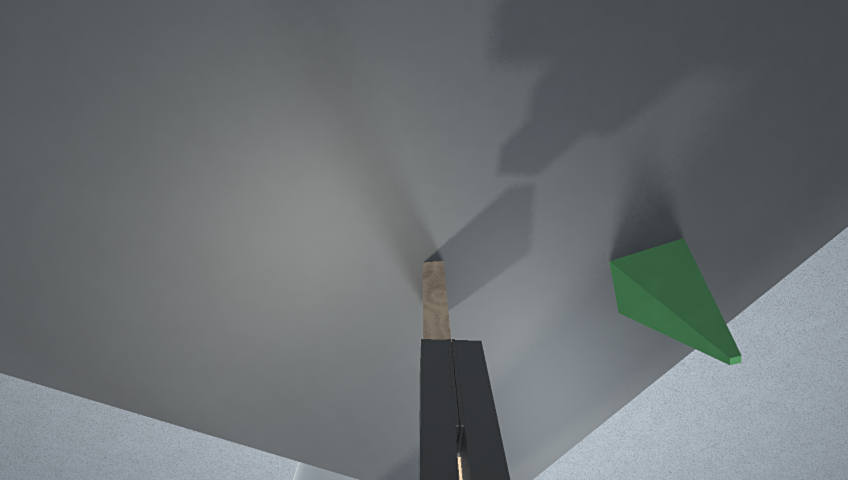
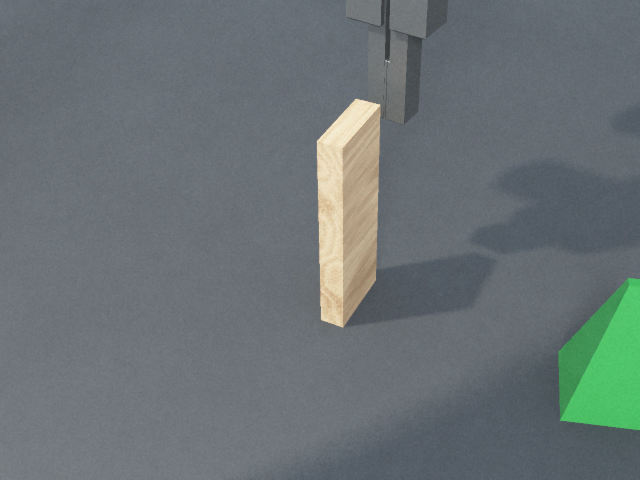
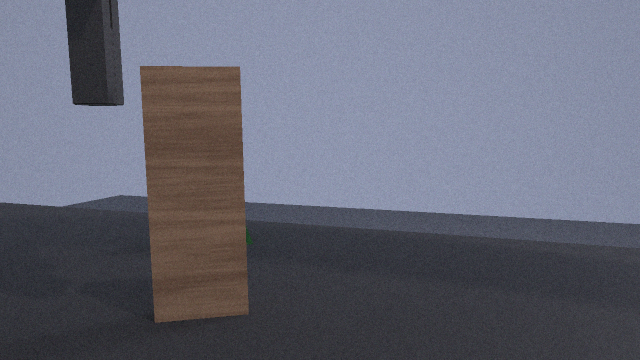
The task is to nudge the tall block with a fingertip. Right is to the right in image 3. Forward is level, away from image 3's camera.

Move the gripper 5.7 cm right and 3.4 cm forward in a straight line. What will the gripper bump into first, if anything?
The tall block
